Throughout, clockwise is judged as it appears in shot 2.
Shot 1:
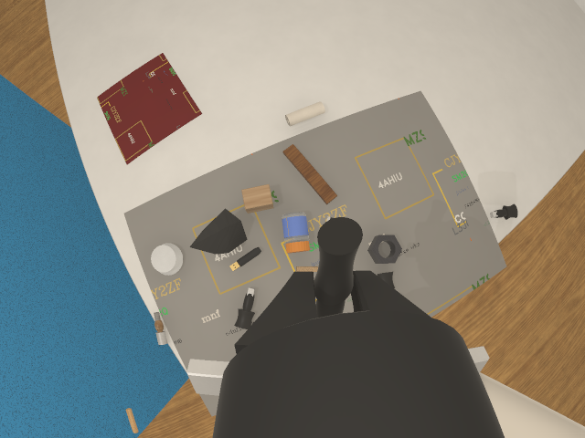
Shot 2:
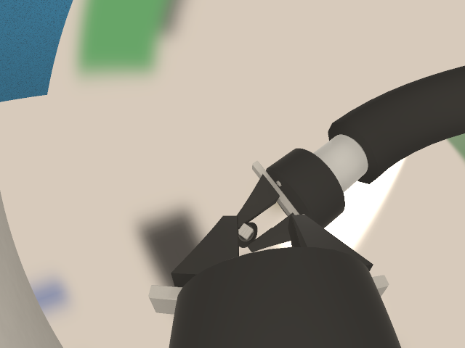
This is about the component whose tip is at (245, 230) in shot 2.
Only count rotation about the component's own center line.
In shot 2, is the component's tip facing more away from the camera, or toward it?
toward
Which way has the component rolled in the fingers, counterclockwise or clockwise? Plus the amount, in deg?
counterclockwise, 19°
